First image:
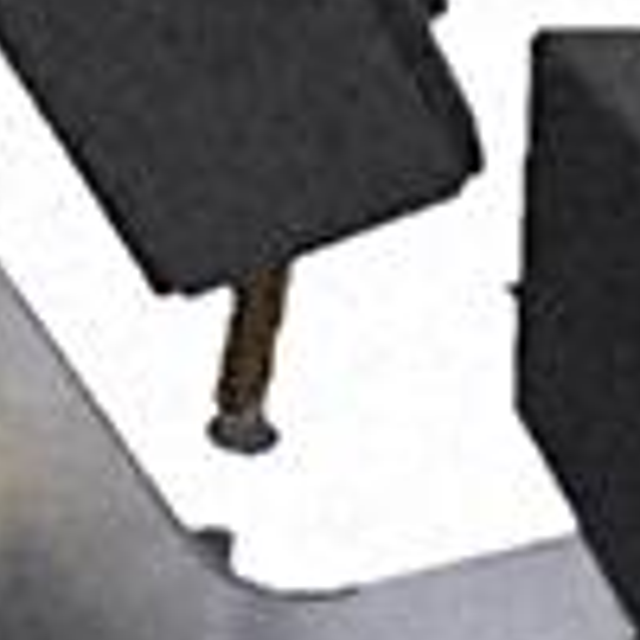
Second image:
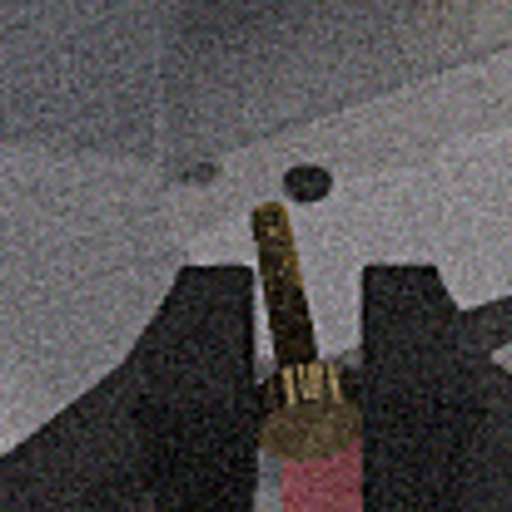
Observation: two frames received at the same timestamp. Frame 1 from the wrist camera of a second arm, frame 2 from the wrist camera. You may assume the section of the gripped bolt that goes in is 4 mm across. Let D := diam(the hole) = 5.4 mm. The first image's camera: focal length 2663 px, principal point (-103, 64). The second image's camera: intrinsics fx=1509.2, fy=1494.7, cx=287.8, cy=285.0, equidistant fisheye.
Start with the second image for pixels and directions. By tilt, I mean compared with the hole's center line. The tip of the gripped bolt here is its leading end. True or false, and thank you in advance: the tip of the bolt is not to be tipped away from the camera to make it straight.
False
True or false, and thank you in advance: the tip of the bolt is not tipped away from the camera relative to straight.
True
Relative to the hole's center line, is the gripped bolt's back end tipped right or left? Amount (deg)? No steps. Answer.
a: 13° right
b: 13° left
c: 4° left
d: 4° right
d
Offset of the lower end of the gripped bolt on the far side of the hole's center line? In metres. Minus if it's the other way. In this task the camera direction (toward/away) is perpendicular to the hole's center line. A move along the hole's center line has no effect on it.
-0.001
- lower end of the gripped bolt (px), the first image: (238, 405)
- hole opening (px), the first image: (242, 433)
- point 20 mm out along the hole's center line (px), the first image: (276, 177)
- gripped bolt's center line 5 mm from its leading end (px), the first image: (251, 338)
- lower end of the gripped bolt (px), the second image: (269, 214)
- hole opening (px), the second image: (306, 184)
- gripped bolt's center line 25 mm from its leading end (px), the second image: (308, 418)
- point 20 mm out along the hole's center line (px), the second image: (322, 328)
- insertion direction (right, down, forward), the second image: [-0.06, -0.71, 0.70]
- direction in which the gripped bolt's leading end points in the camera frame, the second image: [-0.14, -0.75, 0.65]
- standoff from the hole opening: 0.005 m
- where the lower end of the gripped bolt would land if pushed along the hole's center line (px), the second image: (266, 178)
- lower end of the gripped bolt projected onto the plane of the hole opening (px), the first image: (230, 471)
